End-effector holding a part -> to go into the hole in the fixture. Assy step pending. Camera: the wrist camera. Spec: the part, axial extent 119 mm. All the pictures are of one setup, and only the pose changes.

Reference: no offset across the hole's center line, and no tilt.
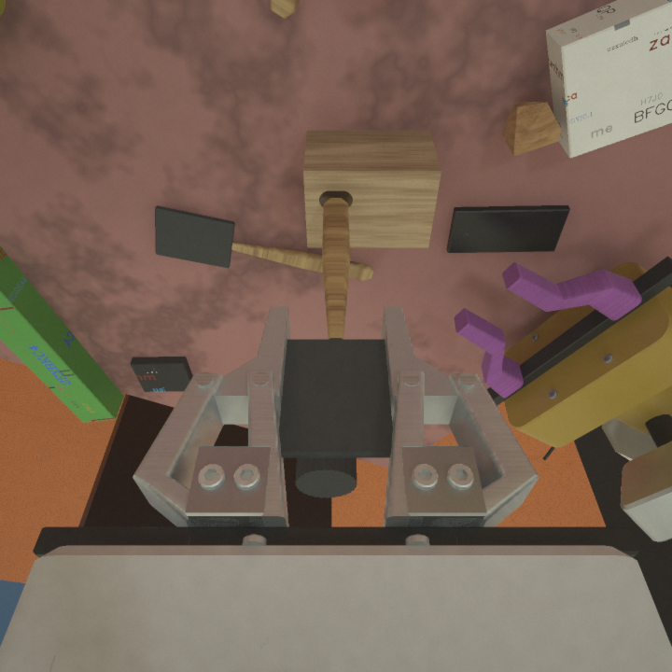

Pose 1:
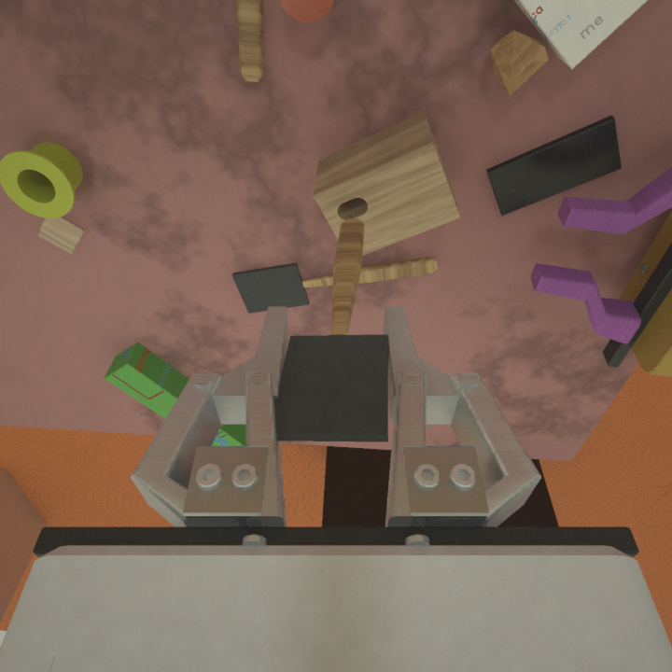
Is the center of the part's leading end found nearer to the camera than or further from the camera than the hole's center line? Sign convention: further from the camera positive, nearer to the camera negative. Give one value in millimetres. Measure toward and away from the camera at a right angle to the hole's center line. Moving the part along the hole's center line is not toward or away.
-0.2
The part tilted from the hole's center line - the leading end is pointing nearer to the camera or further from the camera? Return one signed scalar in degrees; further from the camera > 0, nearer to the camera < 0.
4
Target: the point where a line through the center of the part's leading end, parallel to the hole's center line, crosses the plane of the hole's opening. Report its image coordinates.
[353, 208]
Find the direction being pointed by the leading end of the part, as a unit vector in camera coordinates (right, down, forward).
[0.08, -0.63, 0.77]
